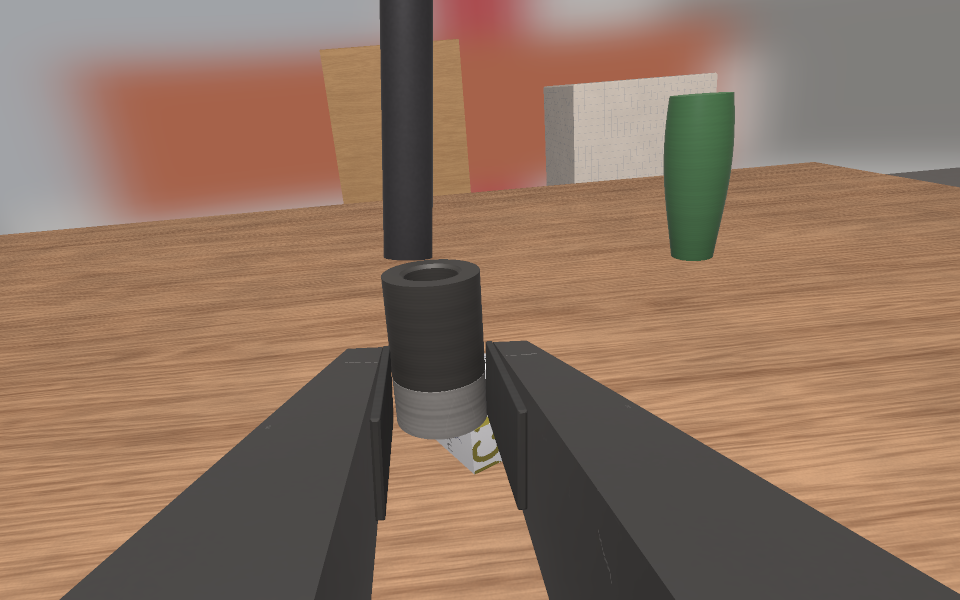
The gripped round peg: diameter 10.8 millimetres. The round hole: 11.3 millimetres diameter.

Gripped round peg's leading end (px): (408, 257)
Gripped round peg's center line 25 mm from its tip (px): (407, 140)
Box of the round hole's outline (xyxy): [403, 264, 458, 280]
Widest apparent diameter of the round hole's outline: 55 px
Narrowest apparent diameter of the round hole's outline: 15 px
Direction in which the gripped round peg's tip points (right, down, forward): [-0.02, 0.98, 0.21]
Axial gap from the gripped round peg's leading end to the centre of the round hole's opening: 0.9 mm
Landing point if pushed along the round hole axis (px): (408, 261)

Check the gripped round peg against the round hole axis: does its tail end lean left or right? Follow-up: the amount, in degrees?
5° right

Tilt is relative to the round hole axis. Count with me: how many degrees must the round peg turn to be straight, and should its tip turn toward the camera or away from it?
6 degrees, away from the camera.

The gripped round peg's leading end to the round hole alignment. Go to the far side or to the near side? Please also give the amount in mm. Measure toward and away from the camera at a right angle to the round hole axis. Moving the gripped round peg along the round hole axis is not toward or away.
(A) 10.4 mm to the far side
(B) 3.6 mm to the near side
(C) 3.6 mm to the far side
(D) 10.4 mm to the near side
D

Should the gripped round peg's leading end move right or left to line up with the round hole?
Right

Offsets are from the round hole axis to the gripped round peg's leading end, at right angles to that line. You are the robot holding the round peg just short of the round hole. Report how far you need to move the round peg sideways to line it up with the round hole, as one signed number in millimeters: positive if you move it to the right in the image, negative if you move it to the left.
+4.5 mm
